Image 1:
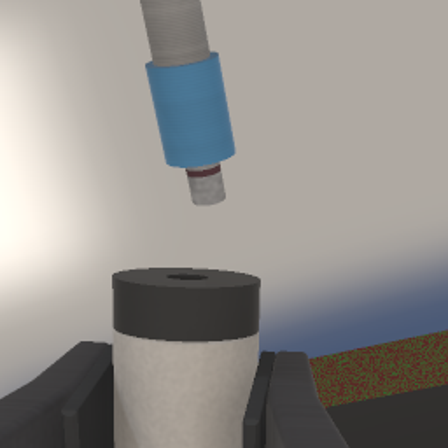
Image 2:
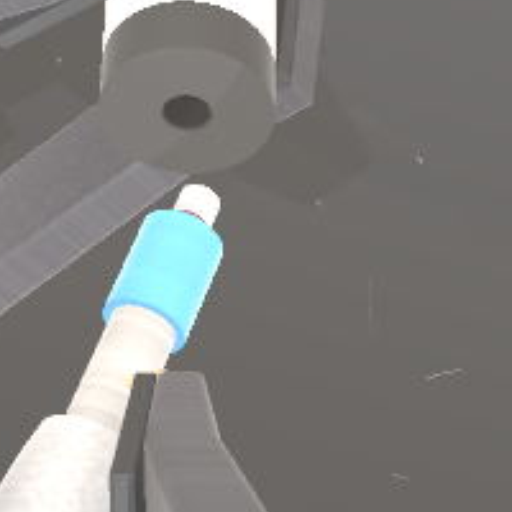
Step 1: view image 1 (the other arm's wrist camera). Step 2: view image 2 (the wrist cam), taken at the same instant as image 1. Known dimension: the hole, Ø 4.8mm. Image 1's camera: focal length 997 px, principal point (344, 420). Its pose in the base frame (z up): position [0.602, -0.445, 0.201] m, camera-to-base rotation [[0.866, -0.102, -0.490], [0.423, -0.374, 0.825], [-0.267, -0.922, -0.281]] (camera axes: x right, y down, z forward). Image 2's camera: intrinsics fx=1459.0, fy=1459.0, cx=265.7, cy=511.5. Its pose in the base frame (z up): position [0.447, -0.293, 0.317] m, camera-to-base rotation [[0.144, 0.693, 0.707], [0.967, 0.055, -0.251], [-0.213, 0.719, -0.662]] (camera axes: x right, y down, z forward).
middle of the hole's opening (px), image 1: (187, 277)
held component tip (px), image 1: (209, 200)
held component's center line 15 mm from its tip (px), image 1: (185, 76)
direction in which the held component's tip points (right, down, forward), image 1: [0.12, 0.85, 0.51]
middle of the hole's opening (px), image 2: (186, 113)
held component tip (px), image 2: (201, 197)
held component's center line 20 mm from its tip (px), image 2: (132, 351)
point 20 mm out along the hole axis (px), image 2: (180, 265)
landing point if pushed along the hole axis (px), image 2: (203, 127)
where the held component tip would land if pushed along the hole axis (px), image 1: (208, 277)

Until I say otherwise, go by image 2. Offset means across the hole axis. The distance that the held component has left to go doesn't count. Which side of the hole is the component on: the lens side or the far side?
the far side

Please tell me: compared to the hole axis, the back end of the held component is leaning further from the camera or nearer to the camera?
further

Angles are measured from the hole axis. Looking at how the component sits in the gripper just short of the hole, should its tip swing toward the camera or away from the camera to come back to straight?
Its tip should swing 2° away from the camera.

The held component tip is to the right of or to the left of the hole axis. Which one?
right

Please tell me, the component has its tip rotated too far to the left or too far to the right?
Too far to the right.
